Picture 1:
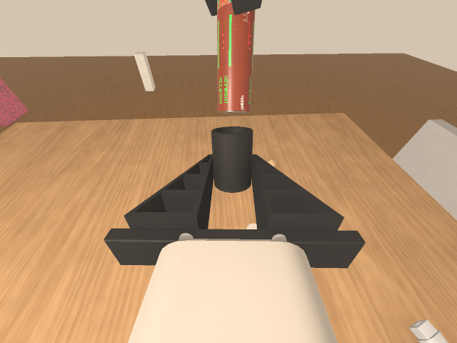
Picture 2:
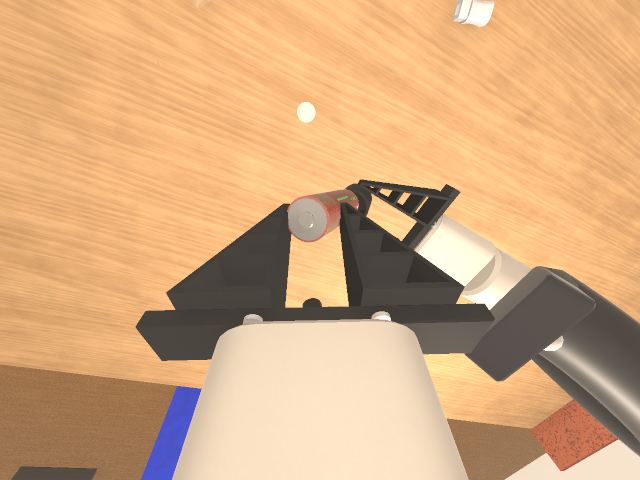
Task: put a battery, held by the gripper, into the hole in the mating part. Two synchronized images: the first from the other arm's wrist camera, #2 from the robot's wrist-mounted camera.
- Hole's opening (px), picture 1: [232, 129]
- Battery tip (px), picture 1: [234, 112]
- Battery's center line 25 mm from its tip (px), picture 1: [235, 68]
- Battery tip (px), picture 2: [344, 204]
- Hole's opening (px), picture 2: [350, 206]
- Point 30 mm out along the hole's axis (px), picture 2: [344, 216]
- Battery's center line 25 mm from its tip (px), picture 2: [334, 208]
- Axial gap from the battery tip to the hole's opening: 10.3 mm
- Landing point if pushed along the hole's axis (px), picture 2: [346, 201]
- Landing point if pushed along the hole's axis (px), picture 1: [234, 128]

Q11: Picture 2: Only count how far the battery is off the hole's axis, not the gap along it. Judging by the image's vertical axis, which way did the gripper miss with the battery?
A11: Up

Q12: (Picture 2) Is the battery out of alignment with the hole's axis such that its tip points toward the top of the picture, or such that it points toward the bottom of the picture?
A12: Down

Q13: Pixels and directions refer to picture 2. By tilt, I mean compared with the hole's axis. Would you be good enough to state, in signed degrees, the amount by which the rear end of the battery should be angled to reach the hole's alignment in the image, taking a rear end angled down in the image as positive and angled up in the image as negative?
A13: +4.7°

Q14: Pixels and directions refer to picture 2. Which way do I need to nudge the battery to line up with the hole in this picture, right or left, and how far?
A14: Right, 3.5 mm

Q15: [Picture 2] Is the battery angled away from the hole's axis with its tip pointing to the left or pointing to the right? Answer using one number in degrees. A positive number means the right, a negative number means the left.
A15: 4.8

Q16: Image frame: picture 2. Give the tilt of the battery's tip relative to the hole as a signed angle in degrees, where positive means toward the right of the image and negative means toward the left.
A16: +4.8°
